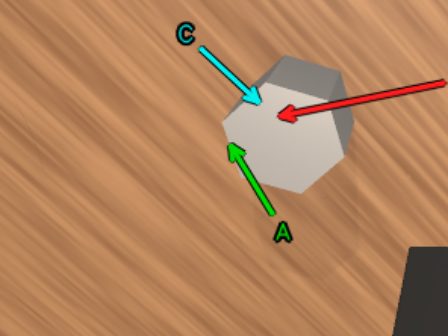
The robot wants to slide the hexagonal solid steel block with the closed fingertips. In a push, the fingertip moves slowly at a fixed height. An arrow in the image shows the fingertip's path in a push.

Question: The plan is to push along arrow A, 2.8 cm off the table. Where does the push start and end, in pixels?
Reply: From [272, 213] to [231, 146]

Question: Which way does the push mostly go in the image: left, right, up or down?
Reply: up

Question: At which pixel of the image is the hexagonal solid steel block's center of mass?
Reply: [292, 122]

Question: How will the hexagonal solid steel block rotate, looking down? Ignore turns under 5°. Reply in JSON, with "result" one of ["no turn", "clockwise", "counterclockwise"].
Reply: {"result": "clockwise"}
